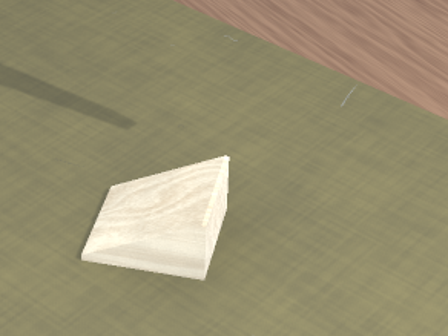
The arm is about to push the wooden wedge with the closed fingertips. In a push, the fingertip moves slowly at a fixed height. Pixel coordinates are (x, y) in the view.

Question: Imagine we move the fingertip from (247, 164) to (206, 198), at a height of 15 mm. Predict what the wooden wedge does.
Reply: It slides, and turns clockwise by about 10° (seen from above).
